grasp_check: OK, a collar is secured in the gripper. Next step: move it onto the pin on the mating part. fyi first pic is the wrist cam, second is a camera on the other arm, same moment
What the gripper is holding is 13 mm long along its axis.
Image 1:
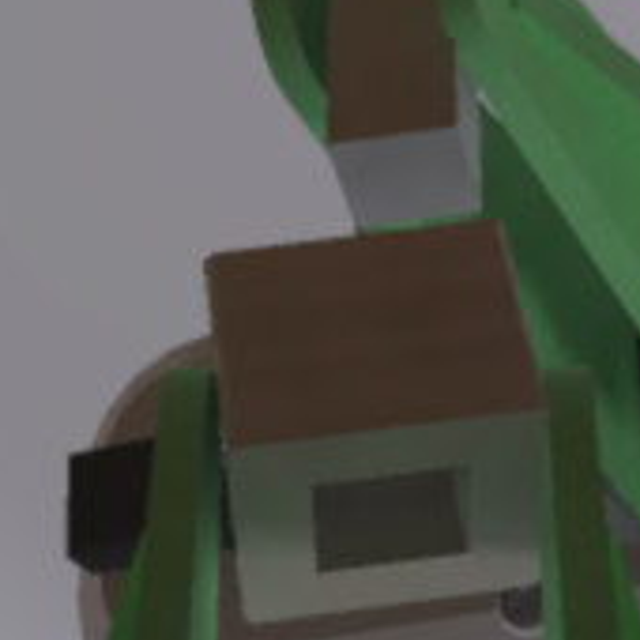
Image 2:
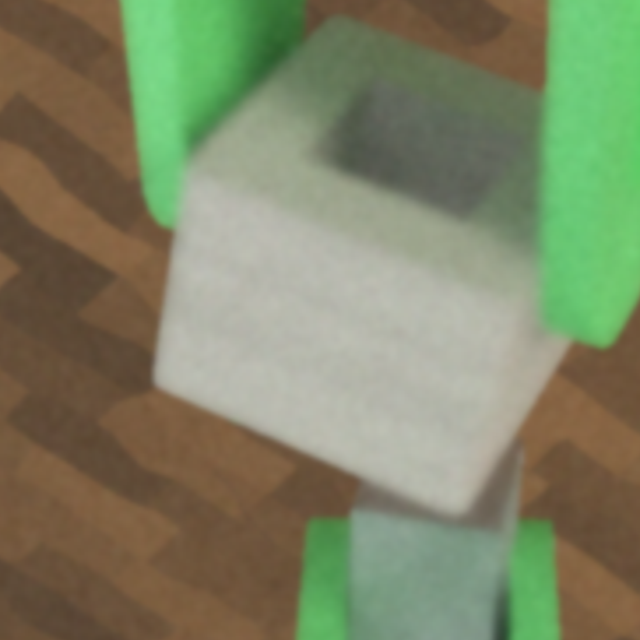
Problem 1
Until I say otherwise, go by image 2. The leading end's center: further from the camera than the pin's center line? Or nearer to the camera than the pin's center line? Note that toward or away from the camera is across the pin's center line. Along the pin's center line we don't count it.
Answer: Nearer

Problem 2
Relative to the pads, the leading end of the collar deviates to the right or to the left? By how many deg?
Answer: Left, 9°

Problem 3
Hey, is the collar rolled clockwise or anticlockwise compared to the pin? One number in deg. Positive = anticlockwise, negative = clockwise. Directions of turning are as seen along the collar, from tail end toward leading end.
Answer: -12

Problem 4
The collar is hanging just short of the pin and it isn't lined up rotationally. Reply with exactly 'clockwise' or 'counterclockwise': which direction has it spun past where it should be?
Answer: clockwise

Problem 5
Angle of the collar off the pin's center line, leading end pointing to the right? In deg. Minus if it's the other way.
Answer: -9

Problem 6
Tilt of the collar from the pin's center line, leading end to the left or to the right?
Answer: Left

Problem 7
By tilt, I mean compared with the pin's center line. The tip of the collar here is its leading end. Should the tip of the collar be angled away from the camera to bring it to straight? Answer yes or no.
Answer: no

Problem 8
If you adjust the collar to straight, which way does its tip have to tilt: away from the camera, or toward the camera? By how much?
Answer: Toward the camera, 2 degrees

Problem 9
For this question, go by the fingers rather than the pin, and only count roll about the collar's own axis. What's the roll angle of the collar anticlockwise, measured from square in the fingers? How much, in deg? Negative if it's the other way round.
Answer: 0

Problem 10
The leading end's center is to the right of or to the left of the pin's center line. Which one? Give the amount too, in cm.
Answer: Left, 0.36 cm

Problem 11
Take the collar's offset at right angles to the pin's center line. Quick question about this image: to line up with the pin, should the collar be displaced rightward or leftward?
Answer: It should be displaced rightward.
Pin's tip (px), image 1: (405, 178)
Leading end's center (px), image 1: (355, 325)
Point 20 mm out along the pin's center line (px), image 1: (408, 484)
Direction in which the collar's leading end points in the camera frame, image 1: [-0.13, -0.69, 0.71]
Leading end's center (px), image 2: (371, 358)
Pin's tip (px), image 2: (439, 473)
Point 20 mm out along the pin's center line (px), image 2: (456, 136)
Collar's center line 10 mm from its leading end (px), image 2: (408, 192)
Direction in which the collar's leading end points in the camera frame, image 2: [-0.19, 0.81, 0.56]
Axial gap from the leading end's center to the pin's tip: 0.82 cm
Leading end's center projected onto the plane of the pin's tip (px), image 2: (367, 489)
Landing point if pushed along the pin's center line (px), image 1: (356, 209)

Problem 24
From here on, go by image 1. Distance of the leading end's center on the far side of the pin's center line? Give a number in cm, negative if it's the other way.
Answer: +0.27

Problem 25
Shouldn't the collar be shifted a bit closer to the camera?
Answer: Yes
